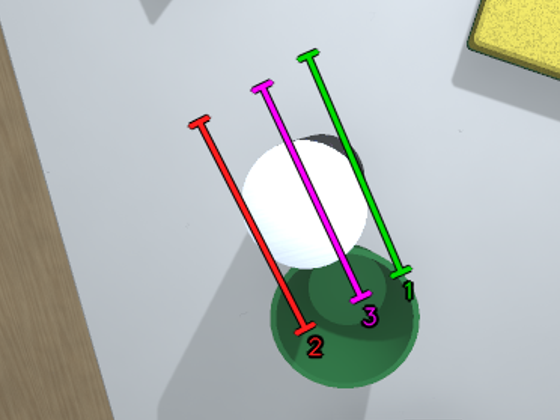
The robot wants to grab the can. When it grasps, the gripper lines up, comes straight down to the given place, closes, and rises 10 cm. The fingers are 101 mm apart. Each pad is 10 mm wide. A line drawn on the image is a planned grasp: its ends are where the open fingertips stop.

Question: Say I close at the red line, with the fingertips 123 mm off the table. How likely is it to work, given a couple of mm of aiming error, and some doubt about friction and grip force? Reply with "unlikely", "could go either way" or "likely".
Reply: unlikely
